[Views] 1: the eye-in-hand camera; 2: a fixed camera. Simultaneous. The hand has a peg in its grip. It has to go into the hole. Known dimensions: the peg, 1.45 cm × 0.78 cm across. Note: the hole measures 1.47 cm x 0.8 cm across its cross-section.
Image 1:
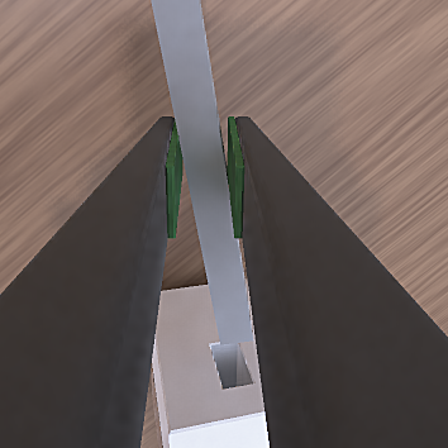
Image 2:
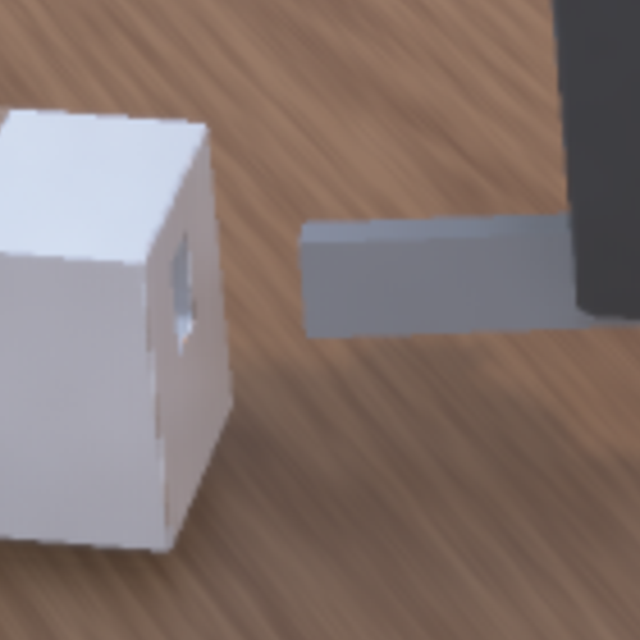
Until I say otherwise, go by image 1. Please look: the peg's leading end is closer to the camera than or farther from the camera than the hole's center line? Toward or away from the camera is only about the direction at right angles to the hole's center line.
Closer
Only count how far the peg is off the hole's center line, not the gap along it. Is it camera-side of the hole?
Yes.
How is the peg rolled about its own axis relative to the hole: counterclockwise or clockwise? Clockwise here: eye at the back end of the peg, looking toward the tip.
Clockwise
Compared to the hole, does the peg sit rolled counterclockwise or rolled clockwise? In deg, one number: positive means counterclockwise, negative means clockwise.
-12.2
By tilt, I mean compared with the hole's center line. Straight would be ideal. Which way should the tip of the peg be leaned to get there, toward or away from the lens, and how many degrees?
Toward the lens, 4.0°
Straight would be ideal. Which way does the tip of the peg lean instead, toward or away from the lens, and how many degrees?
Away from the lens, 4.0°
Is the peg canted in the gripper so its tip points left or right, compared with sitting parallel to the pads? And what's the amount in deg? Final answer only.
9.2° right
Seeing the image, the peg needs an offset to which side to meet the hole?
The left
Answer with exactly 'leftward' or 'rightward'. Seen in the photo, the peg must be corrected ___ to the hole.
leftward
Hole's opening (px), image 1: (230, 362)
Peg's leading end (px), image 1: (234, 319)
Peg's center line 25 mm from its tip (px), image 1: (220, 237)
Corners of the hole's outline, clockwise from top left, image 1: (210, 344), (237, 339), (253, 382), (223, 388)
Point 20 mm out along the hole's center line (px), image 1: (232, 302)
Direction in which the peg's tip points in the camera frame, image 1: [0.16, 0.91, 0.39]
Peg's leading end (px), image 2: (304, 280)
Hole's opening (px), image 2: (182, 292)
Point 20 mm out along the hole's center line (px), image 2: (321, 303)
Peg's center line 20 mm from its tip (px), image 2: (447, 275)
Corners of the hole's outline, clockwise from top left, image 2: (186, 233), (194, 318), (179, 351), (171, 265)
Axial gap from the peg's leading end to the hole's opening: 17.7 mm
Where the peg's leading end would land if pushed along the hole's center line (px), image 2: (181, 271)
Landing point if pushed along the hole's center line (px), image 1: (233, 373)
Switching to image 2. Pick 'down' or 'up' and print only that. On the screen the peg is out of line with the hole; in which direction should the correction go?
down
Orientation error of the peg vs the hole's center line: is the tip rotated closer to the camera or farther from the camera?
Closer
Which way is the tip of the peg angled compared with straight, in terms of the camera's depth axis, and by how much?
Toward the camera, 7.2°
